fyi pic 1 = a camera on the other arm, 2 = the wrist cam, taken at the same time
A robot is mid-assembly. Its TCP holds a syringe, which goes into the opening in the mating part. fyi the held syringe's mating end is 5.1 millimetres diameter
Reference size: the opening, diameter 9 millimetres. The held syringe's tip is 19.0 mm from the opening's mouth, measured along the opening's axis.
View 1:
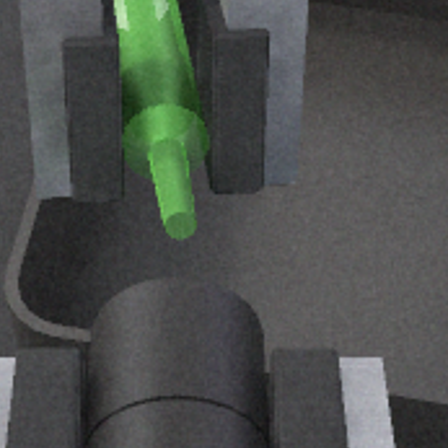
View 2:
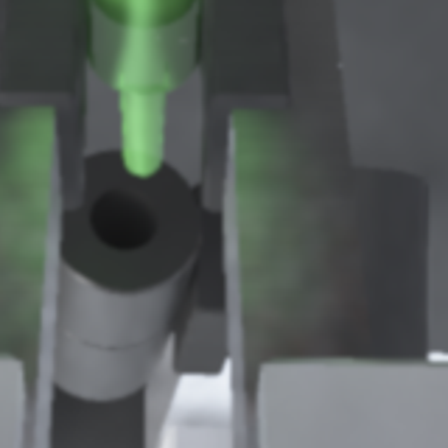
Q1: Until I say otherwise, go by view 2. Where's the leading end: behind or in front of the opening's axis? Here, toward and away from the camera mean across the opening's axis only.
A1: in front
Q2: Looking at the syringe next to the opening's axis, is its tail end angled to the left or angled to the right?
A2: left
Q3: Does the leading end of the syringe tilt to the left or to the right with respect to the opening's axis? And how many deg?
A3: right, 6.8°
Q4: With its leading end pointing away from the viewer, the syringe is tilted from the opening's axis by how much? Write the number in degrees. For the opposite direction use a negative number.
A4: -5.4
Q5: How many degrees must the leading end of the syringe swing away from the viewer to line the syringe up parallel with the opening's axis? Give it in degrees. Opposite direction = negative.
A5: 5.4
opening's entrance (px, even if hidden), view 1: [177, 339]
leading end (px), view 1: [180, 225]
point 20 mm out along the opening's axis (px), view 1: [177, 229]
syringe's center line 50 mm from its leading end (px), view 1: [147, 48]
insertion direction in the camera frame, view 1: [0.00, 0.75, -0.66]
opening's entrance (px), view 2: [124, 218]
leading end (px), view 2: [142, 160]
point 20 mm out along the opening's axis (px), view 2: [140, 144]
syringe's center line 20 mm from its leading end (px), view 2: [143, 53]
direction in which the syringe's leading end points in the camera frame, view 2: [0.01, 0.66, 0.75]
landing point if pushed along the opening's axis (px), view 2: [127, 229]
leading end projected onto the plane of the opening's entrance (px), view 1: [180, 330]
